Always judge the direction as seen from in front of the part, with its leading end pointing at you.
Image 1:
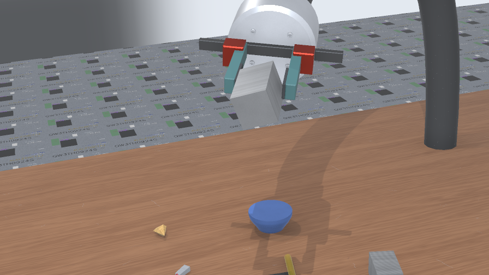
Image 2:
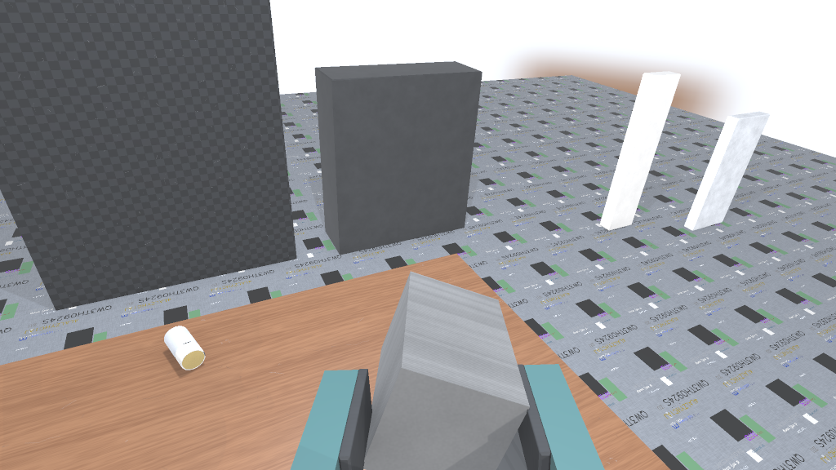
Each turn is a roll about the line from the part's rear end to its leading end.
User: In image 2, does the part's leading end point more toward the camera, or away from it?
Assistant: away

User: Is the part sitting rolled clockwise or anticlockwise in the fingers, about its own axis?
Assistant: anticlockwise

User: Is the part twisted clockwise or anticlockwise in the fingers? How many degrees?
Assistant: anticlockwise, 22°
